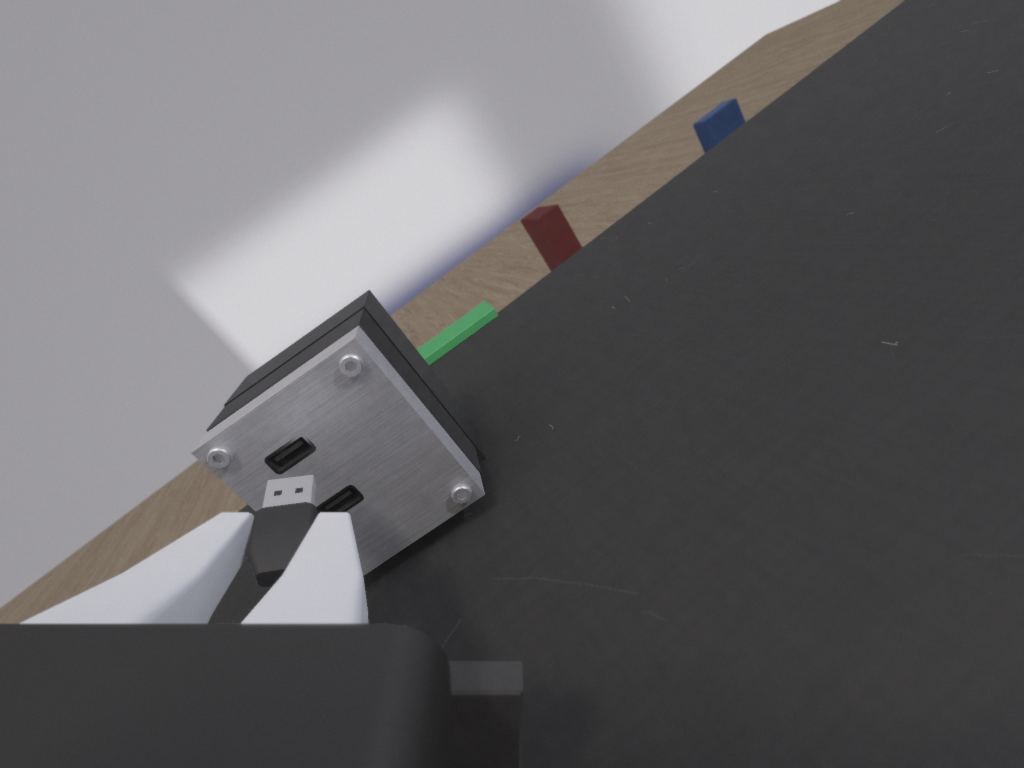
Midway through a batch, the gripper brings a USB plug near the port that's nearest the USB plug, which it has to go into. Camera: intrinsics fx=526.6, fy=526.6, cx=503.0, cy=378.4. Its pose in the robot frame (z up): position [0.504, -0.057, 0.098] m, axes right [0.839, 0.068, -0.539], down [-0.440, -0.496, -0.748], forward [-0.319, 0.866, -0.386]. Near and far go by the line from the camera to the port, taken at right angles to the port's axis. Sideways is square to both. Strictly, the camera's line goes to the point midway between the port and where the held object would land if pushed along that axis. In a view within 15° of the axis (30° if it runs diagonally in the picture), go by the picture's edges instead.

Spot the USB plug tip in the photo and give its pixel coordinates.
(292, 482)
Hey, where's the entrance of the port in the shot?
(290, 454)
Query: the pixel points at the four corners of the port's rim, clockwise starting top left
(266, 460), (301, 436), (313, 448), (279, 472)
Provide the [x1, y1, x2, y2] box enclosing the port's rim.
[266, 436, 313, 472]
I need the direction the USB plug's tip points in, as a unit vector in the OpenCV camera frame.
[-0.22, -0.54, 0.81]
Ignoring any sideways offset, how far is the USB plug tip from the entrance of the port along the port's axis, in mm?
11 mm
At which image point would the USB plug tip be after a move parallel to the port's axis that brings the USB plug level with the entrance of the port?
(299, 463)
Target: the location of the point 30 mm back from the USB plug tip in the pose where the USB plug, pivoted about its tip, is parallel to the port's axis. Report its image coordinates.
(265, 554)
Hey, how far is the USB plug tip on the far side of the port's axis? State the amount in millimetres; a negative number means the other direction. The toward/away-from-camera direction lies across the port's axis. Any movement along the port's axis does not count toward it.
2
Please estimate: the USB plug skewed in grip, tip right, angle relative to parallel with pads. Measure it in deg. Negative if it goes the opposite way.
-13
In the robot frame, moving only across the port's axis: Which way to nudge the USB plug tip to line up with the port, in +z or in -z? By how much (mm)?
+z, 4 mm
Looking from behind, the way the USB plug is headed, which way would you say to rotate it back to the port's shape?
Counterclockwise.
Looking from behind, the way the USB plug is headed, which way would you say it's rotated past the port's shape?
Clockwise.
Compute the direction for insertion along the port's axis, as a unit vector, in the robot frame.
[-0.28, 0.96, 0.00]
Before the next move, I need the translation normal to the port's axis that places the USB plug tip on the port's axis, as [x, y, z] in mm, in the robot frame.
[0.0, 0.0, 3.8]
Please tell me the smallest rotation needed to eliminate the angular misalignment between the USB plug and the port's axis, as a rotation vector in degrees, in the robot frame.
[-12, -4, 4]
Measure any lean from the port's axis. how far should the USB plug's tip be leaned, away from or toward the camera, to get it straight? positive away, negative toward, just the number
+10°
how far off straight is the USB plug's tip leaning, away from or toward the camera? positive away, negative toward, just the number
-10°
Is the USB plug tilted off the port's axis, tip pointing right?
No
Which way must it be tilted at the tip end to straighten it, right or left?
right
